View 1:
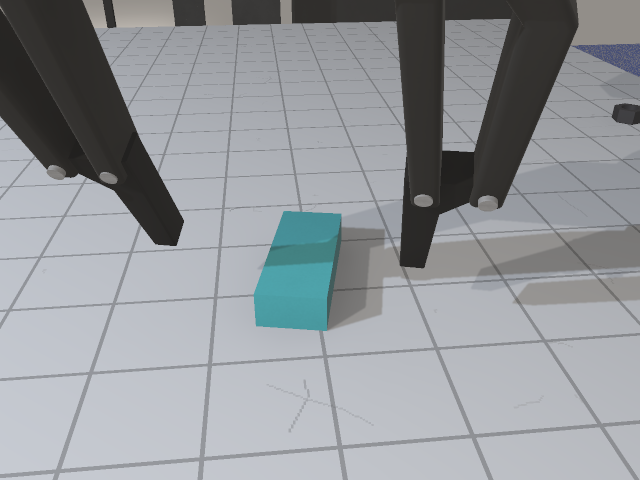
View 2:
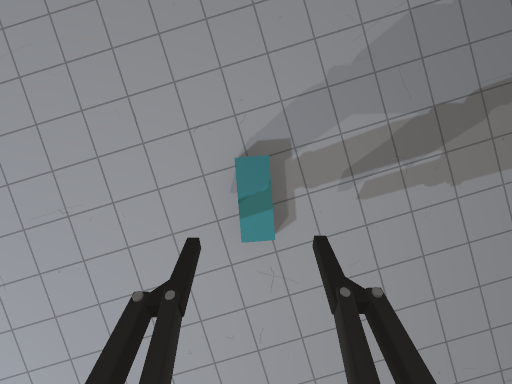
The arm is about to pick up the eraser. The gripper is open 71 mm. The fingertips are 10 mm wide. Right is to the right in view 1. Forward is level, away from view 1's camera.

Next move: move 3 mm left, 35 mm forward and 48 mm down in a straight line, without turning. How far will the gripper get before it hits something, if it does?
About 37 mm
